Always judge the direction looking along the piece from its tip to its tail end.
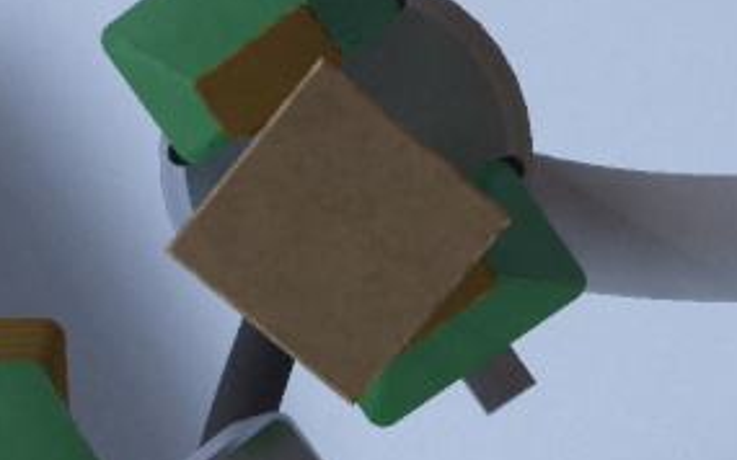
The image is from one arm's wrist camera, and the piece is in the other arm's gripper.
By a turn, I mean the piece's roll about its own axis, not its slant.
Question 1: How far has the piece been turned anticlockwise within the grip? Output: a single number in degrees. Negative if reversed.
15
